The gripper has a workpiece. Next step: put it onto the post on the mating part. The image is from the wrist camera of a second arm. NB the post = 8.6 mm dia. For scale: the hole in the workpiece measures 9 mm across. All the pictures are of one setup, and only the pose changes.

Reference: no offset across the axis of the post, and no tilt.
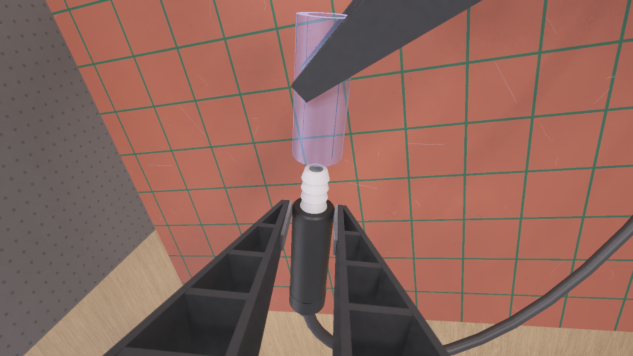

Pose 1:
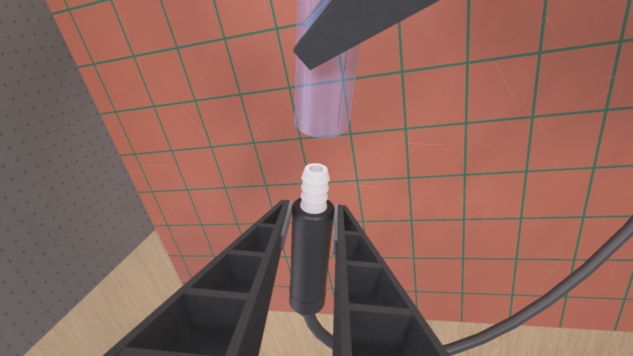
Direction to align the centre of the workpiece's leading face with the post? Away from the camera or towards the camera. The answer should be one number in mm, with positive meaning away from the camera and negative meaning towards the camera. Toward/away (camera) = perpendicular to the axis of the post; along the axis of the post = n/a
2.2

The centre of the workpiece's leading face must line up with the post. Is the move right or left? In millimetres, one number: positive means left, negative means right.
0.6
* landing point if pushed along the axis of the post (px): x=317, y=172
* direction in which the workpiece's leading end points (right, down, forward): [-0.06, 0.76, 0.65]
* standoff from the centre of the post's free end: 15.1 mm

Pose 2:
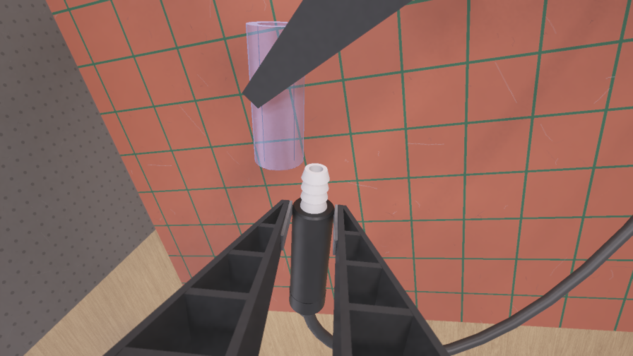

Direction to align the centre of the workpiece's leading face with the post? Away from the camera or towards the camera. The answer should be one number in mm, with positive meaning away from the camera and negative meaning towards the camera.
-1.9

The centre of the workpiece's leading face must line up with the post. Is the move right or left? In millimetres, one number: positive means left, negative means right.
-11.0
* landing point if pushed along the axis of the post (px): x=279, y=164
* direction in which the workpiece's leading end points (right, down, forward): [-0.03, 0.87, 0.49]
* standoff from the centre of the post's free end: 1.6 mm

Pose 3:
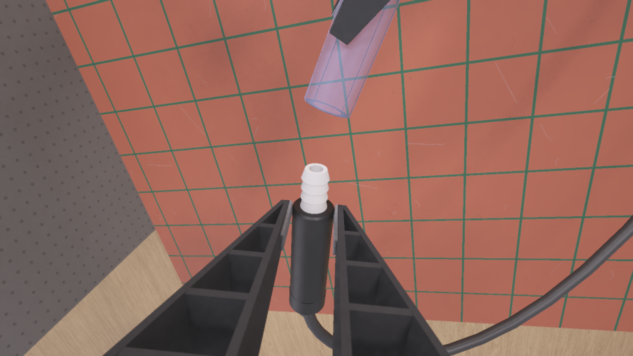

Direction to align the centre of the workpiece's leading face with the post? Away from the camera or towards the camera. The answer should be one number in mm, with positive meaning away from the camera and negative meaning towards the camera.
-7.4

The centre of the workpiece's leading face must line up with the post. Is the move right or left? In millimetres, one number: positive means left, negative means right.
1.9
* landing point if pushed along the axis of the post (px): x=323, y=157
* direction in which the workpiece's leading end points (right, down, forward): [-0.36, 0.85, 0.38]
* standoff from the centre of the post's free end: 16.3 mm

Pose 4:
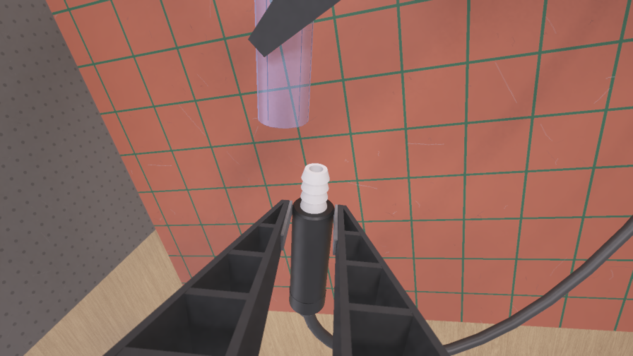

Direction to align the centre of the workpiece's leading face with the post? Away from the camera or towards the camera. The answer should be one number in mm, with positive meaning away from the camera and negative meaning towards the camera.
-4.5

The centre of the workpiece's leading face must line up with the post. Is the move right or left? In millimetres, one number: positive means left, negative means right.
-10.1
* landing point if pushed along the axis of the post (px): x=283, y=160
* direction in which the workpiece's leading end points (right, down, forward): [-0.06, 0.86, 0.51]
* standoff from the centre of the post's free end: 13.2 mm

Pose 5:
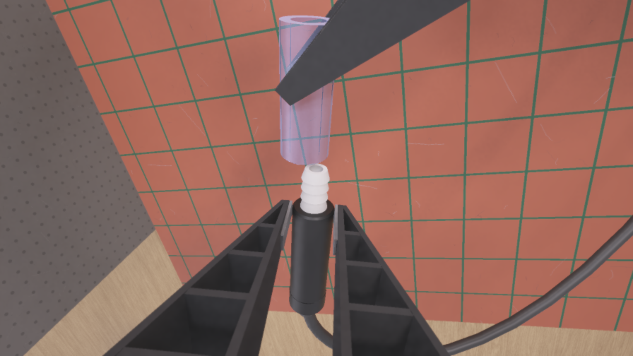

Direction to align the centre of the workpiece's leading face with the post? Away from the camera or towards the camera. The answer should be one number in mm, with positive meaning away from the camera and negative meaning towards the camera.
-3.9

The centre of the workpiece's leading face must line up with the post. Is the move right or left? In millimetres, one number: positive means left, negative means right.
-3.8
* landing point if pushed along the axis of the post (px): x=304, y=161
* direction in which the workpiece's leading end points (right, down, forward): [-0.05, 0.83, 0.55]
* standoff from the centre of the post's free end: 3.0 mm

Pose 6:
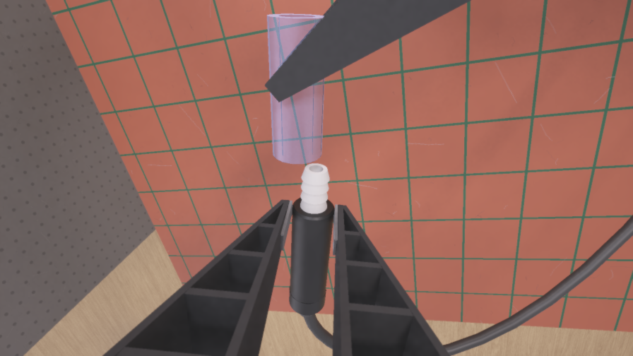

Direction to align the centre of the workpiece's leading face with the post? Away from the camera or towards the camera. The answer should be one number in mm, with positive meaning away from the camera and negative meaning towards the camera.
-2.1

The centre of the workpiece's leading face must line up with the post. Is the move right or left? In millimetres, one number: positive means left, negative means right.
-5.8
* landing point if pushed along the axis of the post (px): x=297, y=164
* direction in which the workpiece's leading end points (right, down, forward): [-0.03, 0.87, 0.49]
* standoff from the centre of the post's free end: 3.6 mm

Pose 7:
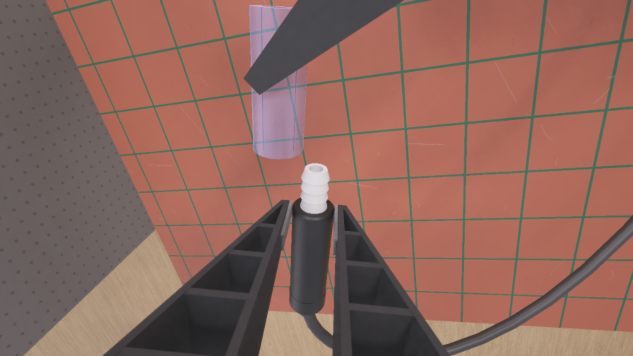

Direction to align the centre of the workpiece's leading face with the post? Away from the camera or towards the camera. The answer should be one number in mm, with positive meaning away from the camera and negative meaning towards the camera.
-1.4

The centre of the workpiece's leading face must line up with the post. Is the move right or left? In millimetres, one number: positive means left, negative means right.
-11.3
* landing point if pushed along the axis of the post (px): x=278, y=165
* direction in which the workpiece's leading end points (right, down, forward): [-0.07, 0.88, 0.48]
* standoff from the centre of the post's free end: 5.2 mm
